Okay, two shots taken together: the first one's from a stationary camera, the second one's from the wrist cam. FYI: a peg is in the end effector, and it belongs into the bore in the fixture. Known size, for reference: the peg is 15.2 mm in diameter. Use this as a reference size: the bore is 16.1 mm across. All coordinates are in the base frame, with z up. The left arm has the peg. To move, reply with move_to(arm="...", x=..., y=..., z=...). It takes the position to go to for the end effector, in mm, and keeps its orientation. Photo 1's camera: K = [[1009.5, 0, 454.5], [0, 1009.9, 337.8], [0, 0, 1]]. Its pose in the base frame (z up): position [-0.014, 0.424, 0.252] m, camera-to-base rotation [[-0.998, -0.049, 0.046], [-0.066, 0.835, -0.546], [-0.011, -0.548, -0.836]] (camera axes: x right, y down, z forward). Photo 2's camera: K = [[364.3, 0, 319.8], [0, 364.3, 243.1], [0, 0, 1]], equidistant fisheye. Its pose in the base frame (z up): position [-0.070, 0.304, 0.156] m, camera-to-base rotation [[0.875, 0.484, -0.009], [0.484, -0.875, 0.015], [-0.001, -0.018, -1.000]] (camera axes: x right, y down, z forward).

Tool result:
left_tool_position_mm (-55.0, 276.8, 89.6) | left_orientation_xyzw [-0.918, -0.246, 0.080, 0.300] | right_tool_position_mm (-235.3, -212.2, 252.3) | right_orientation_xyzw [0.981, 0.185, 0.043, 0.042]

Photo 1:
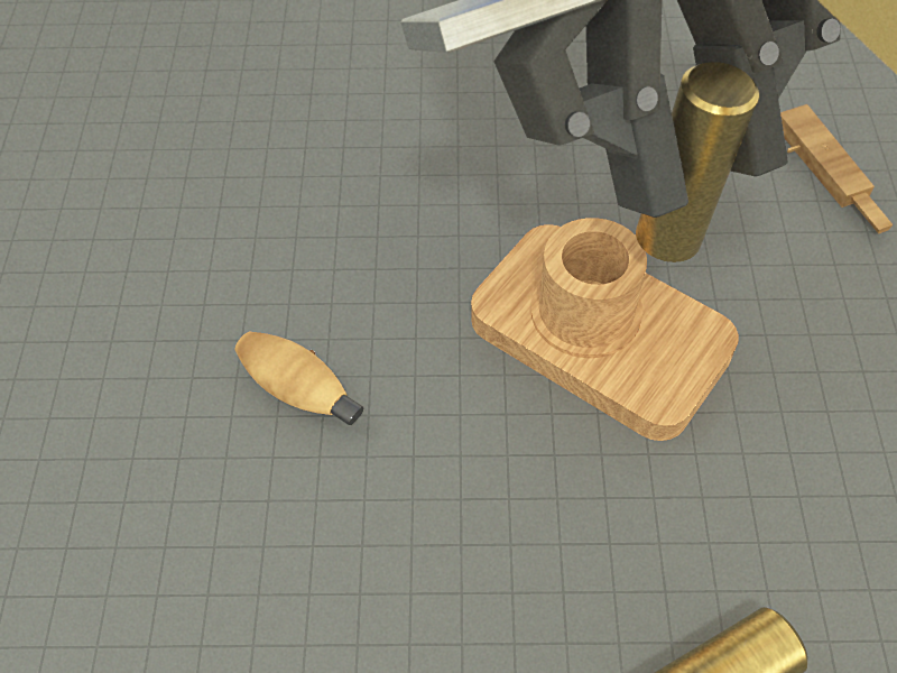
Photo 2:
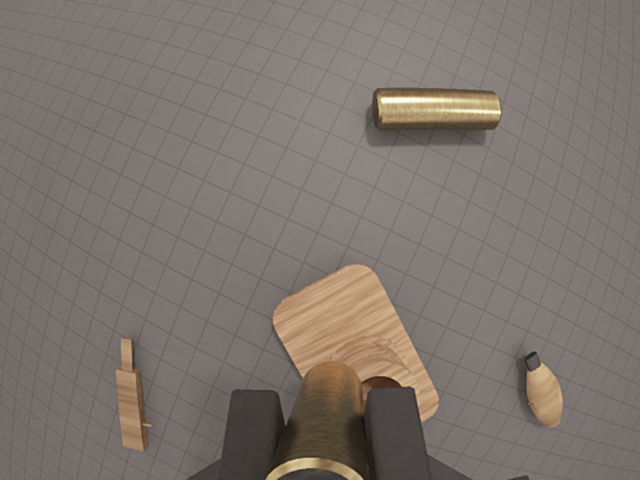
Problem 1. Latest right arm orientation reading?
[0.981, 0.185, 0.043, 0.042]

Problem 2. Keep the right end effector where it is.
move_to(arm="right", x=-235.3, y=-212.2, z=252.3)

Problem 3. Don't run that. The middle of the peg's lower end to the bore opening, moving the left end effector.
move_to(arm="left", x=-39.3, y=276.1, z=80.8)
